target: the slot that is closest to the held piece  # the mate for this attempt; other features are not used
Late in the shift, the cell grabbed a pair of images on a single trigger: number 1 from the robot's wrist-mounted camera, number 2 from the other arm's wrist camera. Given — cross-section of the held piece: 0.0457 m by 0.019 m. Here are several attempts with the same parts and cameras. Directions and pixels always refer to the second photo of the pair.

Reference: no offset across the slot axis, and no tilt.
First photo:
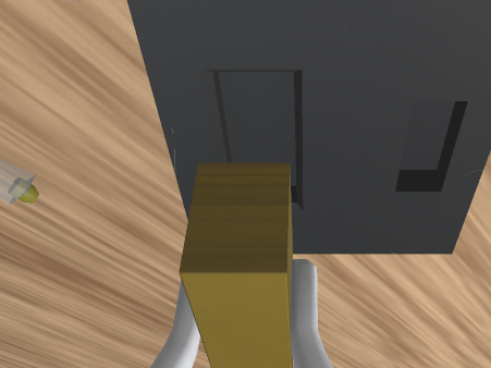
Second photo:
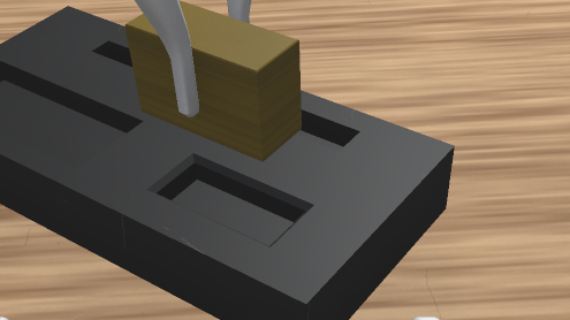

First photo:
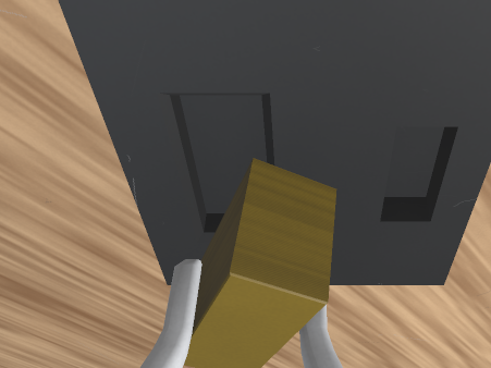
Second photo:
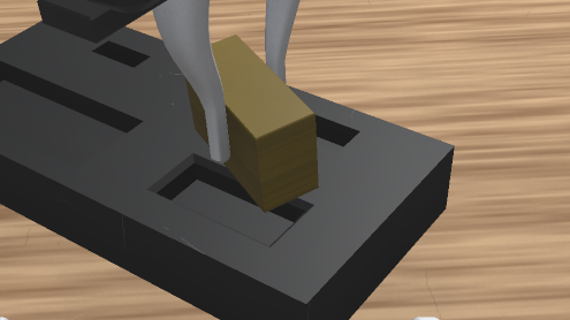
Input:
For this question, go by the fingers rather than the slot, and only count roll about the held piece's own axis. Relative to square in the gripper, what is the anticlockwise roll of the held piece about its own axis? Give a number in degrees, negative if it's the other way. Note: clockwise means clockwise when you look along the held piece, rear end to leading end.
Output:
-24
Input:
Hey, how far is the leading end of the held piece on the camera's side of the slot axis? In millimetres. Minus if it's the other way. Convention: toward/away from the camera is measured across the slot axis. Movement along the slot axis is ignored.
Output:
-2.8
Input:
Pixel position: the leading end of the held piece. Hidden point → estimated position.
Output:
(254, 158)
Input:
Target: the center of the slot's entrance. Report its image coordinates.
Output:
(229, 197)
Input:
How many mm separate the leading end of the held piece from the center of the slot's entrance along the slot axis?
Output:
12.4 mm

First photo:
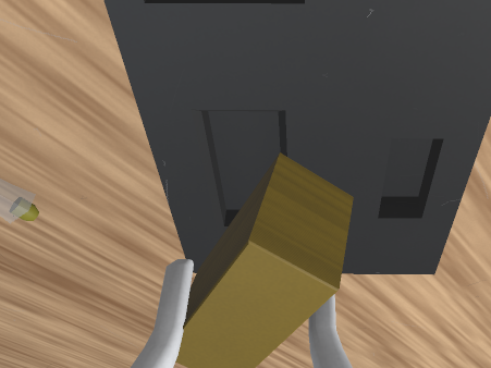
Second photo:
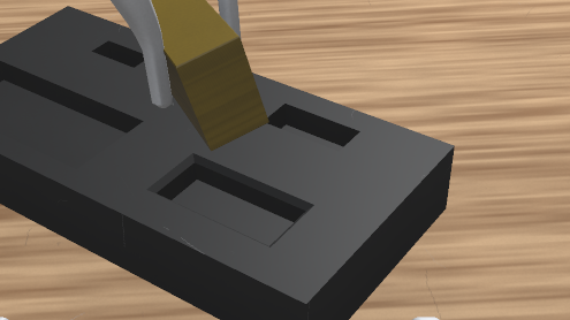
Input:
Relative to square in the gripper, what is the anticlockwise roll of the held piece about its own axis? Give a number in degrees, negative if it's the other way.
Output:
-31
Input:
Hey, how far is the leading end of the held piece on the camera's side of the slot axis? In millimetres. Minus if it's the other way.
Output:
-12.2
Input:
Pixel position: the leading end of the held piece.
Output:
(214, 102)
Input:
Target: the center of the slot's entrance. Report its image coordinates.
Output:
(229, 197)
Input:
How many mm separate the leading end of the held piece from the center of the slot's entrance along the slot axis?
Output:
27.7 mm

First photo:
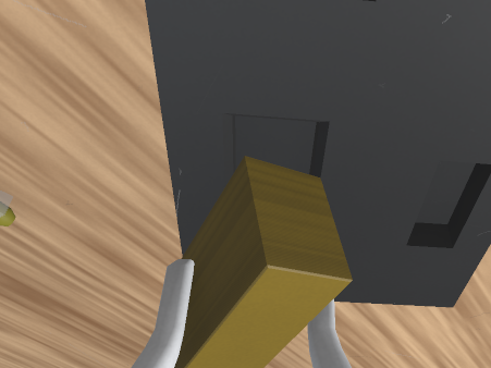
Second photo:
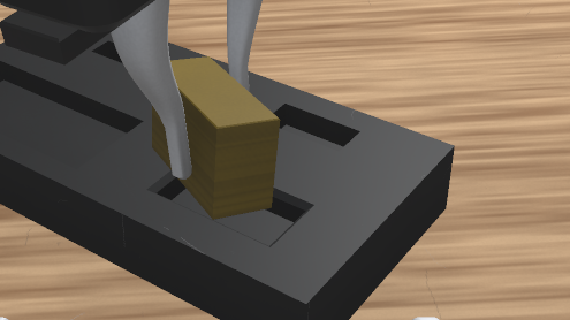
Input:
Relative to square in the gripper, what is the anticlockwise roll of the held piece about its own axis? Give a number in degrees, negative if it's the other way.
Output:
-31
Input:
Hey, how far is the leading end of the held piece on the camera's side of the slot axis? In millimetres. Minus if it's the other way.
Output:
5.2
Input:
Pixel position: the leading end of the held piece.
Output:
(209, 177)
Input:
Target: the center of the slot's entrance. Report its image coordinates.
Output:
(229, 197)
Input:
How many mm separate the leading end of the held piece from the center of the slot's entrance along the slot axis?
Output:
12.8 mm
